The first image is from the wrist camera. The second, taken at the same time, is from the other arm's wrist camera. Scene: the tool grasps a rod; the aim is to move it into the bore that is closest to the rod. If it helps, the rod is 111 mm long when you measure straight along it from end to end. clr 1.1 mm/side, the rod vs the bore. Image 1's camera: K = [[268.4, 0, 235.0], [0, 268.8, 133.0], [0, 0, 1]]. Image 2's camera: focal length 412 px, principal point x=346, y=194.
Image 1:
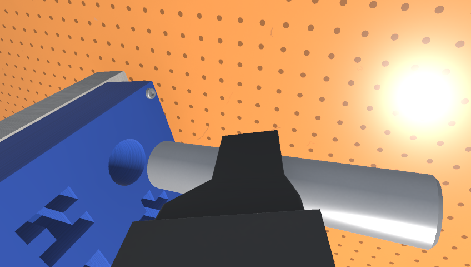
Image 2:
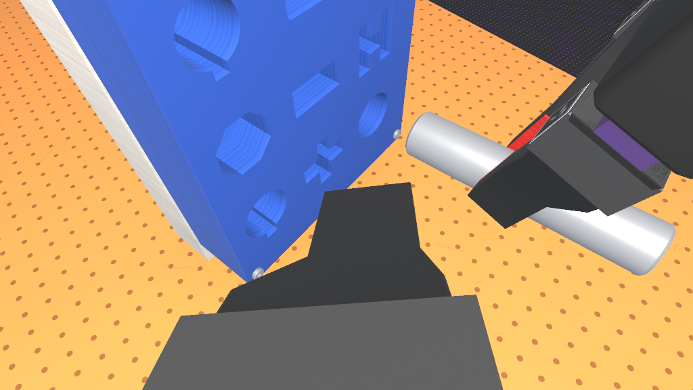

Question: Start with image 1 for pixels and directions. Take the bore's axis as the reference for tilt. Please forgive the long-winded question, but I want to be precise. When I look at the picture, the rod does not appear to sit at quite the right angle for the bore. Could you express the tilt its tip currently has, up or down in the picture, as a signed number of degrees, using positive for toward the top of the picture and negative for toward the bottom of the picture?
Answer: +1.7°

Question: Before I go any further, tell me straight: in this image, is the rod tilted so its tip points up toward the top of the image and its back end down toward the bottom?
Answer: Yes

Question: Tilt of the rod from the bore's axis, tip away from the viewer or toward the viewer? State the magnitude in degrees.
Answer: 0.4° away

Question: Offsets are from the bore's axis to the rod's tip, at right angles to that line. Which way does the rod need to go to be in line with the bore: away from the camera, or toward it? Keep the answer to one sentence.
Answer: It needs to go away from the camera.

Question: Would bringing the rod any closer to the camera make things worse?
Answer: Yes
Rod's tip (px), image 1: x=162, y=164
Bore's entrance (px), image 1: x=128, y=162
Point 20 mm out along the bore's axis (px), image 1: x=157, y=166
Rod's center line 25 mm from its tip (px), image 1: x=205, y=171
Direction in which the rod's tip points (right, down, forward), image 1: [-0.90, -0.09, 0.43]
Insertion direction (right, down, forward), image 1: [-0.90, -0.06, 0.42]
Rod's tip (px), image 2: x=417, y=132
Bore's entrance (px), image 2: x=373, y=115
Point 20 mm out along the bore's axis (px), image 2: x=405, y=132
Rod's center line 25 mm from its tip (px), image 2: x=461, y=154
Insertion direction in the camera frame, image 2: [-0.78, -0.49, 0.39]
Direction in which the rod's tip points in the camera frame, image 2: [-0.77, -0.48, 0.42]
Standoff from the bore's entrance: 25.1 mm
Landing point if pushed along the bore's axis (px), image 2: x=376, y=111
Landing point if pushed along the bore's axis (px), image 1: x=125, y=158

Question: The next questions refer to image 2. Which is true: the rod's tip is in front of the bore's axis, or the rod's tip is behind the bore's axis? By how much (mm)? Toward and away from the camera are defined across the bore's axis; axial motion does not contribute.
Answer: 1.4 mm behind

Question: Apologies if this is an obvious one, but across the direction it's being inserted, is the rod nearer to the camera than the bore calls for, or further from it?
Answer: further
